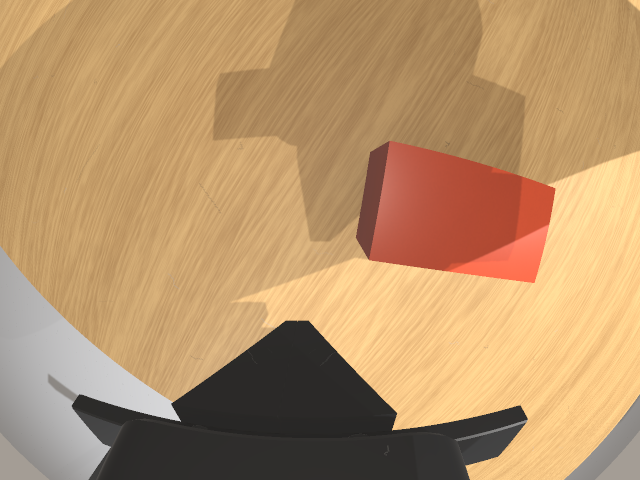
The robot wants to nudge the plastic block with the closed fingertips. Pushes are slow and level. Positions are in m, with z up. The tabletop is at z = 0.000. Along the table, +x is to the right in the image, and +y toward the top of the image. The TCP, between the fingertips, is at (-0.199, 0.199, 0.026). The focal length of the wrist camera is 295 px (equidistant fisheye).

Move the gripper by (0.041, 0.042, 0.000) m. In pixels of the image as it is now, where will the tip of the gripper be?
(409, 219)

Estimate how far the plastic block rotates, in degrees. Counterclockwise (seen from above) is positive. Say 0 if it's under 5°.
-22

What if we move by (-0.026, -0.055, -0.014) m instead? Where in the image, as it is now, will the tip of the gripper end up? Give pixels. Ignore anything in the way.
(253, 401)

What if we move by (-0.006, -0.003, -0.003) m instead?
(283, 327)

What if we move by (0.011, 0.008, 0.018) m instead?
(327, 331)
